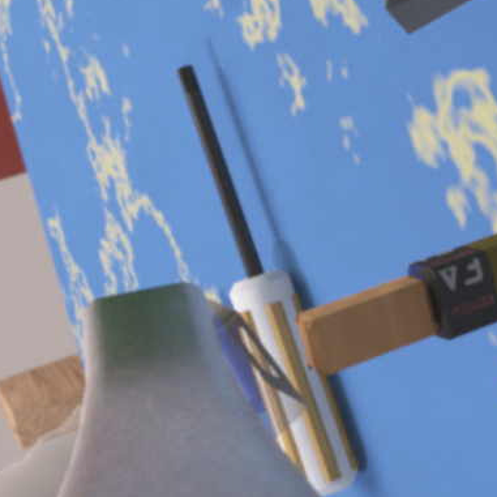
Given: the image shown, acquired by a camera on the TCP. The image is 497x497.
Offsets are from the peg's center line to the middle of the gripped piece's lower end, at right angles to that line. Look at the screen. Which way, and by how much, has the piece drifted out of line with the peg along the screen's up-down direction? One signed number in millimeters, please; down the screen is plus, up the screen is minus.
-2.2 mm
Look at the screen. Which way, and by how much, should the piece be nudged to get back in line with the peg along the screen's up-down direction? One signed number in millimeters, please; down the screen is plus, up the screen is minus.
+2.2 mm
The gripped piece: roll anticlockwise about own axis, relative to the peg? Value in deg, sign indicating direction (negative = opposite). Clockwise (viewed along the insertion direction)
0
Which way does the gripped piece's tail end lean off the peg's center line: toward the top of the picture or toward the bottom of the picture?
down
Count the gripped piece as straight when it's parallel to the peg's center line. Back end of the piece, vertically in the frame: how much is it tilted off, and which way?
20°, down
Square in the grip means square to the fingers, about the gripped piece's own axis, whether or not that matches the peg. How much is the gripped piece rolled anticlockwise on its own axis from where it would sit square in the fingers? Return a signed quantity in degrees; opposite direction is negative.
18
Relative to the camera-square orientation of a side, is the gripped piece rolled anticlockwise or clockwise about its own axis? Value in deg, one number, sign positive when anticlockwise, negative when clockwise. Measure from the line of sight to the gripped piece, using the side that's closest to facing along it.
-24
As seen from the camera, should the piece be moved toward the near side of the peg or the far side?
far
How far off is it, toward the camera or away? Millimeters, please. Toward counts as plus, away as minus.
+3.1 mm
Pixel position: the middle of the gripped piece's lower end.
(253, 349)
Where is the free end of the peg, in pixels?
(306, 346)
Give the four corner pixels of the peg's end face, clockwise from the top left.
(292, 316), (306, 322), (320, 377), (306, 369)
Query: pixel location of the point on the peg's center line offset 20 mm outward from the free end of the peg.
(186, 390)
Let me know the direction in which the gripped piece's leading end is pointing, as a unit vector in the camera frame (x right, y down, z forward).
[0.77, -0.61, 0.20]
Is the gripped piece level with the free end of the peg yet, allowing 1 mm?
no
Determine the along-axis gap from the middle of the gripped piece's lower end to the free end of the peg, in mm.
9.0 mm
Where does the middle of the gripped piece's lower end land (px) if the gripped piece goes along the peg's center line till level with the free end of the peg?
(307, 330)
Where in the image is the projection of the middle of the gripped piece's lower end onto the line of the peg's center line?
(253, 366)
